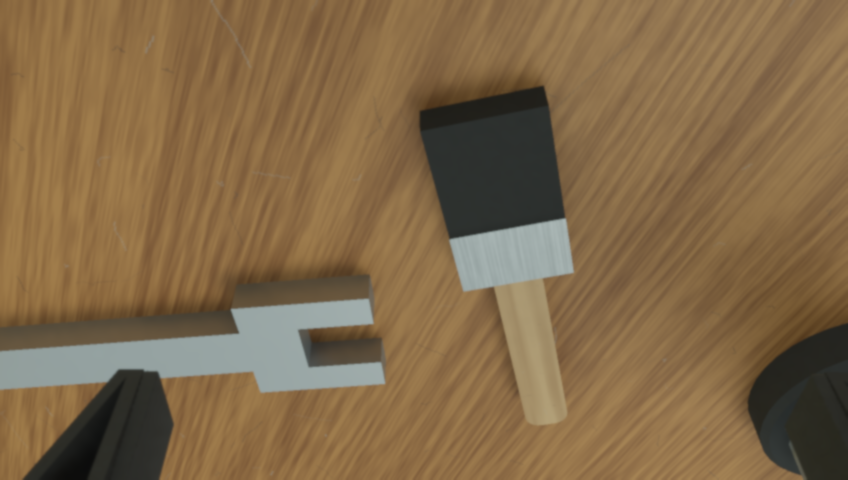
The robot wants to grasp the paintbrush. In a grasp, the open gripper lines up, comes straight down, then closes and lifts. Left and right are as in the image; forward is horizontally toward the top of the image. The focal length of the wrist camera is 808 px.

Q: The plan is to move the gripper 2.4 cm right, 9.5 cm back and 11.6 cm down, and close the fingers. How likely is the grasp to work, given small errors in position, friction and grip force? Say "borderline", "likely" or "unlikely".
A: unlikely

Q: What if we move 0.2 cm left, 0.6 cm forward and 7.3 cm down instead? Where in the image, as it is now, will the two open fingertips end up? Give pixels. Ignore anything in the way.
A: (227, 108) and (675, 114)
